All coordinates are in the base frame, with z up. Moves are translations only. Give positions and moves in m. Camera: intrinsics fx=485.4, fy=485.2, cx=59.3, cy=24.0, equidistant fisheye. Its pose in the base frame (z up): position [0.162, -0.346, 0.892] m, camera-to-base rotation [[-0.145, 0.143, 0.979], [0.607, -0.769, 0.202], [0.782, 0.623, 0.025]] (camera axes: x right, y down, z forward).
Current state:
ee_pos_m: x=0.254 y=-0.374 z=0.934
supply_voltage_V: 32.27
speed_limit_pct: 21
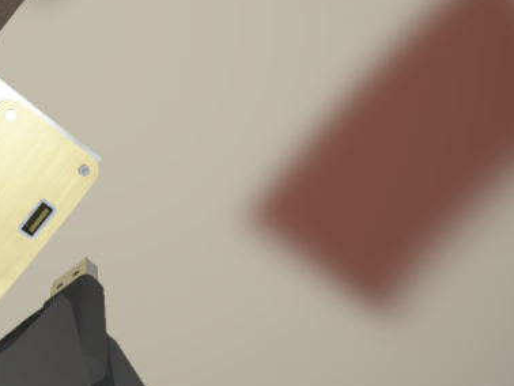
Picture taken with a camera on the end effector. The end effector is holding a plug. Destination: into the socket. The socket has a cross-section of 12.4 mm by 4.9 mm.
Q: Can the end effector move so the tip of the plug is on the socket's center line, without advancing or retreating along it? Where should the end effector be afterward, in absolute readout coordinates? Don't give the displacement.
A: x=0.254 y=-0.374 z=0.928
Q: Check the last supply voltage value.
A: 32.27 V
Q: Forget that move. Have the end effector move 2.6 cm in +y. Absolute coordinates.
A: x=0.254 y=-0.348 z=0.934
